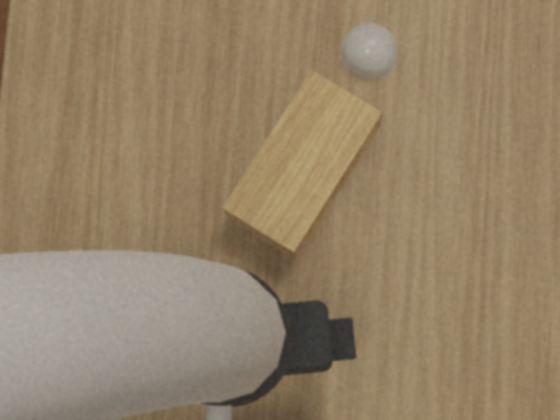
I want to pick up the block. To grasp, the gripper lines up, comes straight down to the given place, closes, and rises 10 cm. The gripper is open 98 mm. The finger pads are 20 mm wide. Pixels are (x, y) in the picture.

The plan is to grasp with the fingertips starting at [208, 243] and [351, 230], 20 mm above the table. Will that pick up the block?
No
